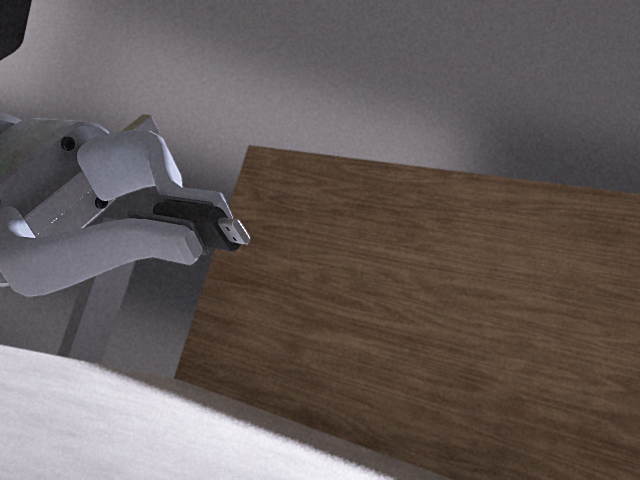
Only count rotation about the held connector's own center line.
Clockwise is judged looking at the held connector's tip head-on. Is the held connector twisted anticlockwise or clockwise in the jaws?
anticlockwise

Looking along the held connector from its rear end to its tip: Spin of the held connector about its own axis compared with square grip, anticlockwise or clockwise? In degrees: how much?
clockwise, 4°
